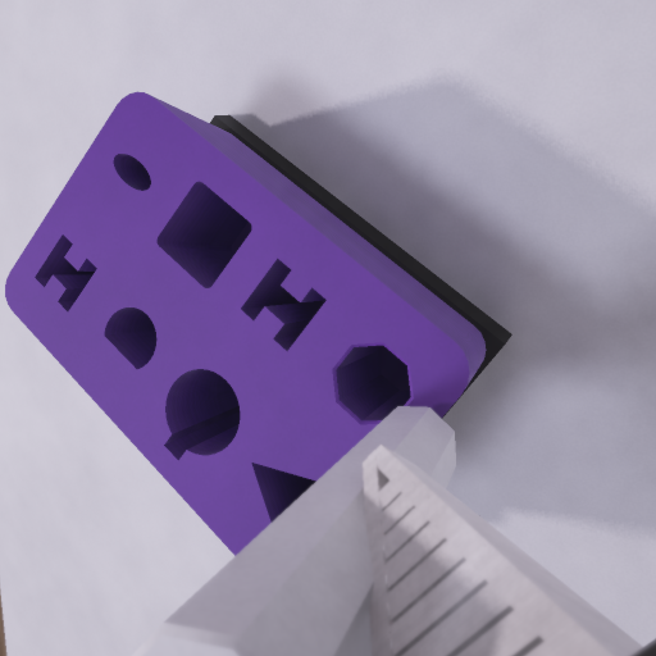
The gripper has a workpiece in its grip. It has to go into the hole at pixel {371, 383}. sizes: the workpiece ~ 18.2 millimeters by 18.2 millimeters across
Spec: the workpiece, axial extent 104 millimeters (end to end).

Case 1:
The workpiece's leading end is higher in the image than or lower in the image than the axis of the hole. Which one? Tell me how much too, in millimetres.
13 mm lower
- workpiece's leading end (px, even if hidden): x=416, y=445
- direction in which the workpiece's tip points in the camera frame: [0.37, 0.05, 0.93]
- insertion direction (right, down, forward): [0.37, 0.06, 0.93]
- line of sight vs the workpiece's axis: 17 deg
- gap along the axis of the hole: 4 mm
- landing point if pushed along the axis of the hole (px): x=419, y=441
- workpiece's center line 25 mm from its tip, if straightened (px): x=394, y=475
